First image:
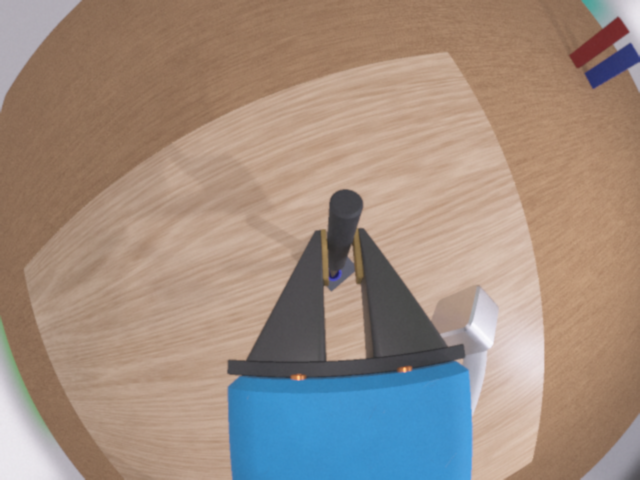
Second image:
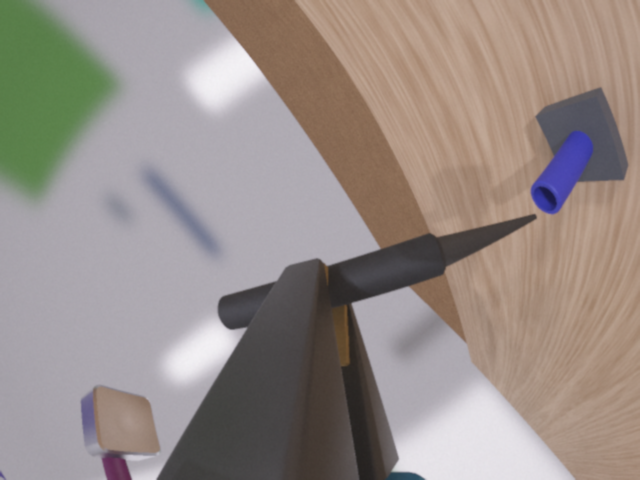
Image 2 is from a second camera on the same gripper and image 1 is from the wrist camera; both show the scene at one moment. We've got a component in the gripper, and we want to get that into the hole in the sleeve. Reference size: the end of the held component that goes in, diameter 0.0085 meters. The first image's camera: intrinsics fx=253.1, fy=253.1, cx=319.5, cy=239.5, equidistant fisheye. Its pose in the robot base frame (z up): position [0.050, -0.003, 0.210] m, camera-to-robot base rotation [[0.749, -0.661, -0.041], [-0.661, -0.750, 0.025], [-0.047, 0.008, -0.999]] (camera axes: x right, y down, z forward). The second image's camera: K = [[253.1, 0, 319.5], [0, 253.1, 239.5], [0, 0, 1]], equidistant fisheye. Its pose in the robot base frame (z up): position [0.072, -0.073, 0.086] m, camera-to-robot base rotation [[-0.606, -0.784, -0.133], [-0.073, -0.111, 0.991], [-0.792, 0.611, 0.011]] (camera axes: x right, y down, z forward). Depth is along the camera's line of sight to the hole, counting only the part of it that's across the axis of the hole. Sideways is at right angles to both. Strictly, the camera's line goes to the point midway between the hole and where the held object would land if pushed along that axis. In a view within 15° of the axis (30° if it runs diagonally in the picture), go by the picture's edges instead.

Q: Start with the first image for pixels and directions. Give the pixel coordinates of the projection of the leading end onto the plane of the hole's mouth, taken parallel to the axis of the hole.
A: x=332, y=274
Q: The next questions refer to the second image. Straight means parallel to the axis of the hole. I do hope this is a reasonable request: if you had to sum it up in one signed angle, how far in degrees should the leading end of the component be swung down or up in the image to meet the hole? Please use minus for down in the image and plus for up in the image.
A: +23°
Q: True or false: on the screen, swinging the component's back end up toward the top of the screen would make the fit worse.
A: True
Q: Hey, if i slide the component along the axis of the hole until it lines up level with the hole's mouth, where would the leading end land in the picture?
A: x=546, y=201
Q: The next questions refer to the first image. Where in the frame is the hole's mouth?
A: x=333, y=273
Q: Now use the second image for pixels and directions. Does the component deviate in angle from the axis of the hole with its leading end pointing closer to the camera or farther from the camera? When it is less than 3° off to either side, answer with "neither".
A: neither
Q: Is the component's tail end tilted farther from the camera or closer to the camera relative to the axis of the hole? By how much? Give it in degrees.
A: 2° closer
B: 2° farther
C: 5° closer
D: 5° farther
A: B
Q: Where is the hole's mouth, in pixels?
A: x=545, y=198
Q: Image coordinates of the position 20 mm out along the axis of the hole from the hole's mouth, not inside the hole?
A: x=512, y=239
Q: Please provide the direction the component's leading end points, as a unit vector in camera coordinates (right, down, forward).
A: [0.92, -0.31, -0.23]
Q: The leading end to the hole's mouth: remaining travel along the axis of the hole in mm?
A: 8 mm
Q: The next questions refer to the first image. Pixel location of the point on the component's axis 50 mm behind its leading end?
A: x=337, y=251
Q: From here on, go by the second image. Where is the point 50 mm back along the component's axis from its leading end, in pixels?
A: x=379, y=272
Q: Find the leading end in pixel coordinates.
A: x=535, y=216
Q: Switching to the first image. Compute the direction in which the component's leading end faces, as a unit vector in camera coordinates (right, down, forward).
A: [0.00, 0.38, 0.93]
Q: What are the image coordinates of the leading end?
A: x=332, y=275
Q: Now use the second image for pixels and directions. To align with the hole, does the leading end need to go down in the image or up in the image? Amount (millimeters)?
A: up, 1 mm
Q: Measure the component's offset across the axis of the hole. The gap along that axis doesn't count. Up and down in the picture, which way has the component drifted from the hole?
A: Down
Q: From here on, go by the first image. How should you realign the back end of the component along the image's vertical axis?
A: Tilt it down
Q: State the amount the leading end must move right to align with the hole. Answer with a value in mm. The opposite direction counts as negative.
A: 0
